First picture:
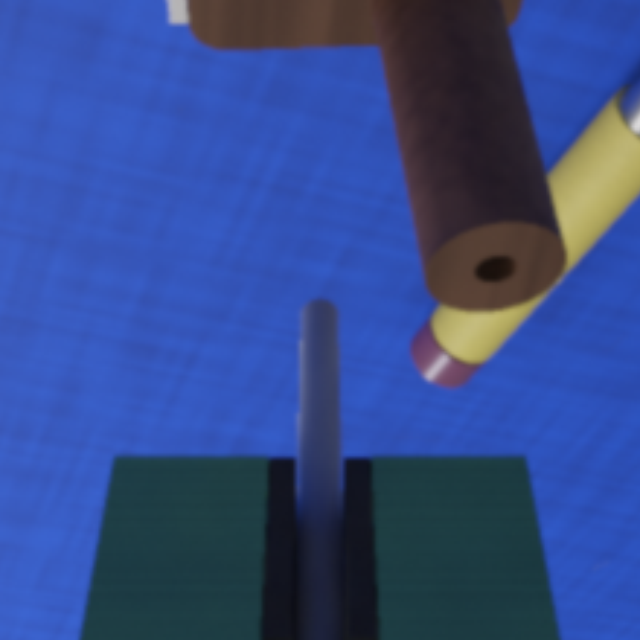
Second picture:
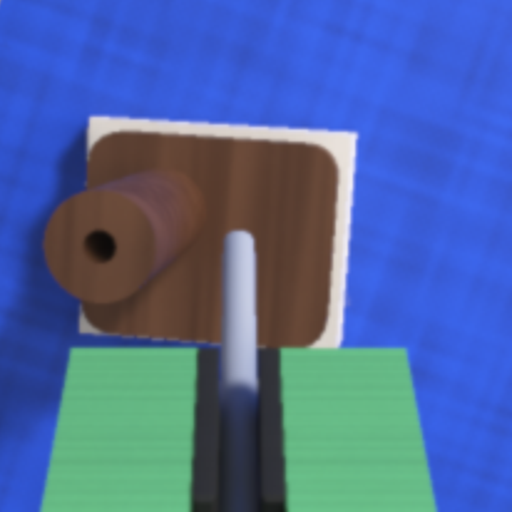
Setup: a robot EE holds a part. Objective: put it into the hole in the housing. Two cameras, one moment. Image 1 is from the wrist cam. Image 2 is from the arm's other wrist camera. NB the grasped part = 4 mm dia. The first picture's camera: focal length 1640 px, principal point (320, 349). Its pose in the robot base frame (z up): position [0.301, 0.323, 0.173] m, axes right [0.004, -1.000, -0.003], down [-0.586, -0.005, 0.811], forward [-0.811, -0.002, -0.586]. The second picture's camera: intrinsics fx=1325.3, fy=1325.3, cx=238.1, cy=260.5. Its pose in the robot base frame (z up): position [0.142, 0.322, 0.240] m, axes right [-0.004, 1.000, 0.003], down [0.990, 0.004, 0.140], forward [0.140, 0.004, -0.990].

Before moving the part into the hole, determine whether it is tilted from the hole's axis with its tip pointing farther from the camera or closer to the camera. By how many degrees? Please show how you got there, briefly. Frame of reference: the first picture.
If it were straight, the part would be seen about 54° from end-on
It's seen about 30° from end-on
Its back end leans 54 - 30 = 24° closer to the camera, so its tip points farther from the camera
=> 24° farther
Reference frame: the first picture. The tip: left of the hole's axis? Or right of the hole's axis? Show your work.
Tip at (319, 315), hole at (495, 269)
Gap along the axis ≈ 3.1 mm
Pushed straight in, it lands at (316, 291)
Its miss has a component of 180.4 px left
Scale that way ≈ 9.45 px/mm
Offset = 180.4 / 9.45 = 19.1 mm
=> left
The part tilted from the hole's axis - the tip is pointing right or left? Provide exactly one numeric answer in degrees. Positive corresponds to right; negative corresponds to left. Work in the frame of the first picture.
+3
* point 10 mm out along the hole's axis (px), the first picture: (513, 345)
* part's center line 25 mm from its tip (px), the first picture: (319, 451)
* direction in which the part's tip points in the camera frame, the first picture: [0.00, -0.52, 0.86]
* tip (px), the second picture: (238, 243)
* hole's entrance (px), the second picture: (99, 246)
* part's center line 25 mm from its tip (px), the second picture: (238, 354)
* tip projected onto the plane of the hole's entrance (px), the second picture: (241, 241)
